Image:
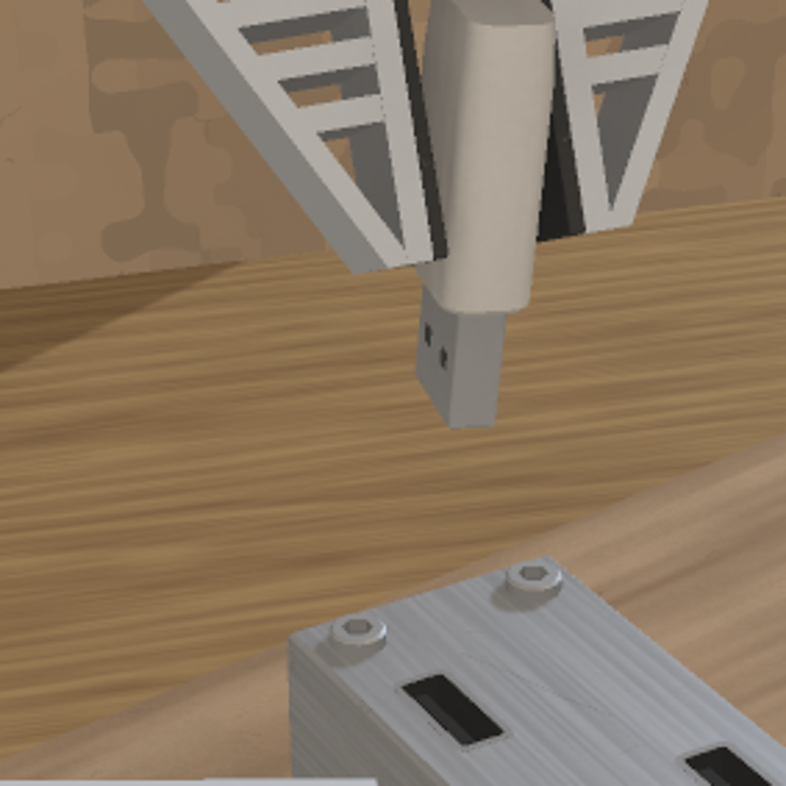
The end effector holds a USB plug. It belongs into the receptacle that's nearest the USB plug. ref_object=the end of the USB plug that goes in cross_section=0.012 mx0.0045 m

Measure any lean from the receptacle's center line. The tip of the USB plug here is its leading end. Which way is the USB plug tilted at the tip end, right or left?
Left

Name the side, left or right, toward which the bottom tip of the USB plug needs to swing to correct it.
right

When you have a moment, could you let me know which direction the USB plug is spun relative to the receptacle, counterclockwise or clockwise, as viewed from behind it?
Clockwise

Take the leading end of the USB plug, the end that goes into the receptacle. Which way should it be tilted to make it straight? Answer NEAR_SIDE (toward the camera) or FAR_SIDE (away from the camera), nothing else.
FAR_SIDE

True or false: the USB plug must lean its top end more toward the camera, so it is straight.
True
